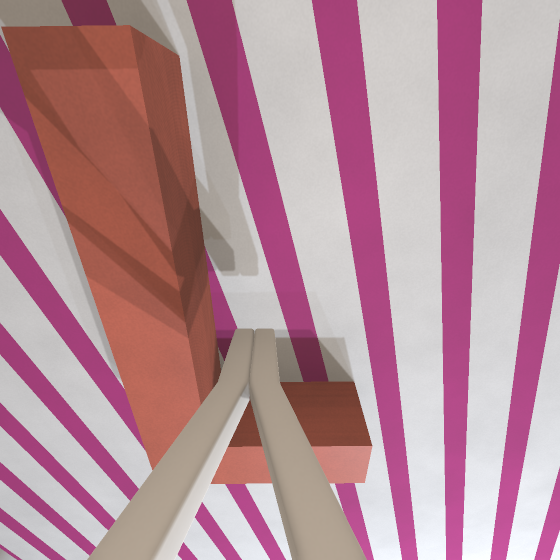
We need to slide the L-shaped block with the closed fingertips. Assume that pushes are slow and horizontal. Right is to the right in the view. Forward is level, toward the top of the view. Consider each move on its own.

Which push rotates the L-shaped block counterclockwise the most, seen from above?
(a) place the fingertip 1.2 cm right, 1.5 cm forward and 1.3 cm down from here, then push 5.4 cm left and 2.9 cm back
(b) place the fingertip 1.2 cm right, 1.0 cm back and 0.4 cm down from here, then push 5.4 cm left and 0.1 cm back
(a)

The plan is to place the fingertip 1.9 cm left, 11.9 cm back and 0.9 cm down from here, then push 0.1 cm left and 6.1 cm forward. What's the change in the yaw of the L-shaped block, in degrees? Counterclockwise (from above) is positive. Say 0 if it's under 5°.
0

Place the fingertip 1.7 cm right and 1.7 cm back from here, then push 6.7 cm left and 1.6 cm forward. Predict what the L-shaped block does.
It slides along with almost no turn.
